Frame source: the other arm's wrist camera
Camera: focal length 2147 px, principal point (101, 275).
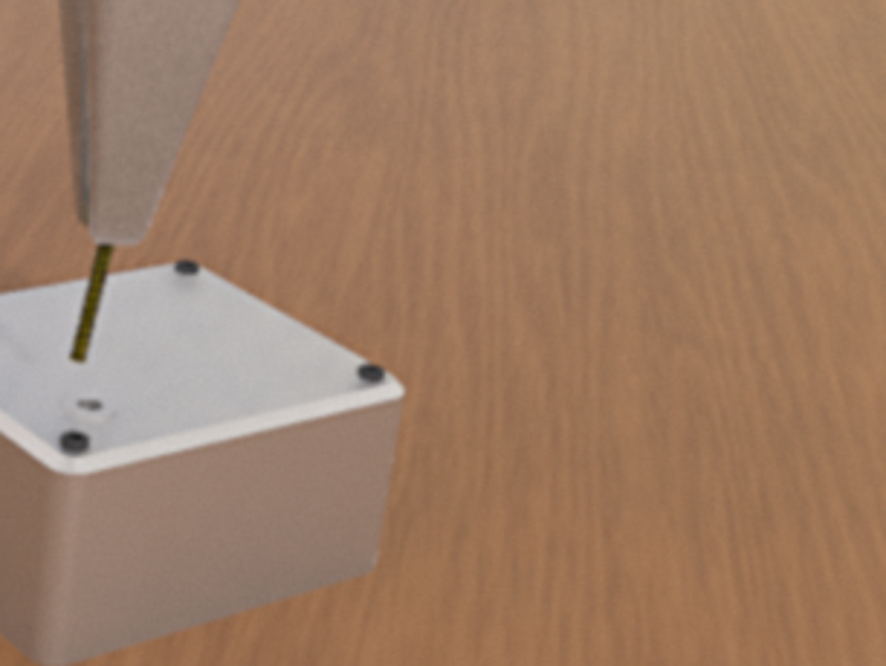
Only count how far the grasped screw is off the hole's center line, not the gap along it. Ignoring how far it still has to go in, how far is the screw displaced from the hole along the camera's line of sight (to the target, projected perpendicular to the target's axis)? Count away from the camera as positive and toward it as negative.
+1.9 mm
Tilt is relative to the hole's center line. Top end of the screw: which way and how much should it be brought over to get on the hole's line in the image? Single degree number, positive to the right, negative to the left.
-8°
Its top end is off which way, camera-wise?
Away from the camera.
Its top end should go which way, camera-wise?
Toward the camera.
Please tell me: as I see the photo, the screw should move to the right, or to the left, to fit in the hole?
To the right
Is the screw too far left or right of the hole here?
left
